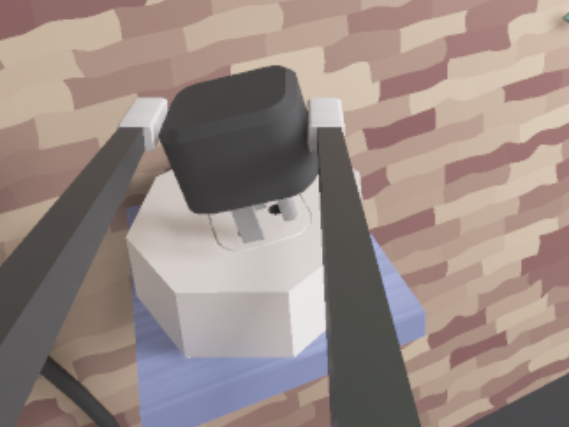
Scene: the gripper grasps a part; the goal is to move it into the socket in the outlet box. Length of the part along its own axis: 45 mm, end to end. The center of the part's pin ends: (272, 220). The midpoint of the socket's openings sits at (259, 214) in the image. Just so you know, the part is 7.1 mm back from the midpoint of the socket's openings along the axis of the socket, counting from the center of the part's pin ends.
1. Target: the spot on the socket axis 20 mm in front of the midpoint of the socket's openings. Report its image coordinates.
(254, 161)
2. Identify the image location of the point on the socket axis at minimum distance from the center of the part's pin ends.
(257, 195)
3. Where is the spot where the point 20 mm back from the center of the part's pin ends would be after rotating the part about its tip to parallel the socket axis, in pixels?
(266, 163)
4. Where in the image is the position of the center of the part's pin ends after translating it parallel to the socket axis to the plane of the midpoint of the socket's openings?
(273, 240)
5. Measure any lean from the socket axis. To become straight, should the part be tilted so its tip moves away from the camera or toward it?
It should be tilted so its tip moves toward the camera.
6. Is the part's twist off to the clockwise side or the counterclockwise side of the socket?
clockwise
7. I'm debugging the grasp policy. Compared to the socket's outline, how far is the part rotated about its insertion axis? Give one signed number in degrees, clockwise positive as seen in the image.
20°
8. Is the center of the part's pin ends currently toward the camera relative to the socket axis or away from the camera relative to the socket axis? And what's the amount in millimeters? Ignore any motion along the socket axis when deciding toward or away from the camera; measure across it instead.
Toward, 13.1 mm
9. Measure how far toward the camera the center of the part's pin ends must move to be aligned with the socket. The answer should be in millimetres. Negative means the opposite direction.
-13.1
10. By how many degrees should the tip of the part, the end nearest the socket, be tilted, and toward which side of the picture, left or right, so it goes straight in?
12° to the left
